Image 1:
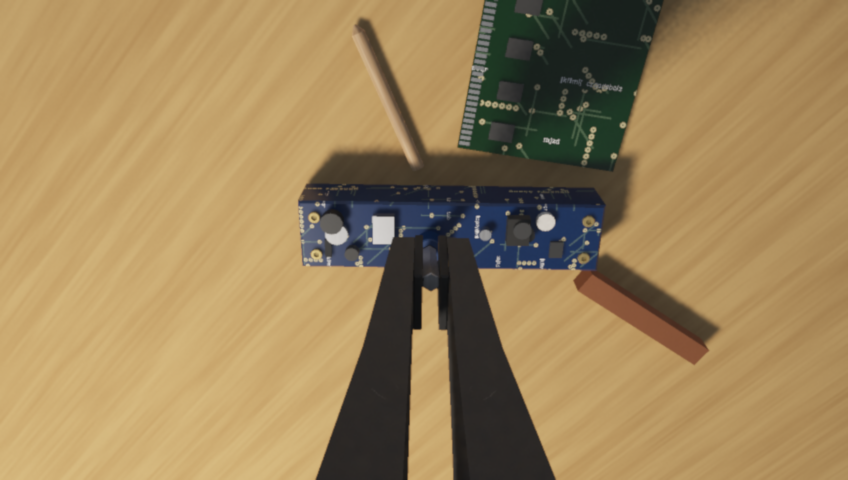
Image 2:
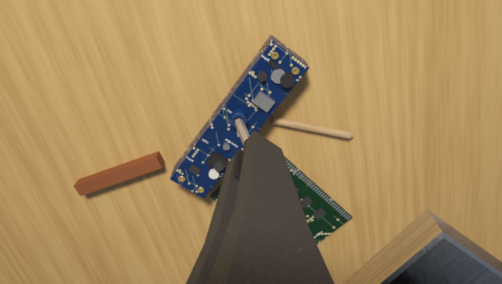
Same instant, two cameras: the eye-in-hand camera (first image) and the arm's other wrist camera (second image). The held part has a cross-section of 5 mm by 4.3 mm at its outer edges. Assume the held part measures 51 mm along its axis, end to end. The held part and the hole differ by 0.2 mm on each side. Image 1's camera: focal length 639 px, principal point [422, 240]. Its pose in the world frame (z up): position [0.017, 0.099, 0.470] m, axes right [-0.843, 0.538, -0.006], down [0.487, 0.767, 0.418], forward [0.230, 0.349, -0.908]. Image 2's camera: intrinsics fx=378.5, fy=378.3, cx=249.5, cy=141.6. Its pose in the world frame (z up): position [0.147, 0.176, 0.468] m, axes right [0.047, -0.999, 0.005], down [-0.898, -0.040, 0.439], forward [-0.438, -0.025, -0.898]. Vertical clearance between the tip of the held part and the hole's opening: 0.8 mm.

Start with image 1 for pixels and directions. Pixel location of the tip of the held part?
[429, 252]

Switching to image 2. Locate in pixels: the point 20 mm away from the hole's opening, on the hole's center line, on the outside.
[237, 136]

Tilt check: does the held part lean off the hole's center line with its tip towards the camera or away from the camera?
Towards

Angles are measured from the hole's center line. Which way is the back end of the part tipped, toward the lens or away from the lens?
Away from the lens

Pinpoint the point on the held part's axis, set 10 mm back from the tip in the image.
[242, 131]

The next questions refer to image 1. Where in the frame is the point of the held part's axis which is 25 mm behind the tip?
[430, 265]

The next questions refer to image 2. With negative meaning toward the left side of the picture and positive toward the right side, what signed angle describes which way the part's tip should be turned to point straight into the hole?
+15°

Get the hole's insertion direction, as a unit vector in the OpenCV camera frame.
[-0.01, -0.44, 0.90]

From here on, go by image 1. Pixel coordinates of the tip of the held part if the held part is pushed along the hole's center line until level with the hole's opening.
[429, 251]

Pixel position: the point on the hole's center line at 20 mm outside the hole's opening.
[429, 280]

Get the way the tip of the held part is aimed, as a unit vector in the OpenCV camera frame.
[0.00, -0.13, 0.99]

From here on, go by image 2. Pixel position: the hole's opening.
[238, 121]

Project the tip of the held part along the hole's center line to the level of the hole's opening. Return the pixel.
[238, 121]

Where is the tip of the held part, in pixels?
[238, 121]

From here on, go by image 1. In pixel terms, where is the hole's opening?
[429, 251]
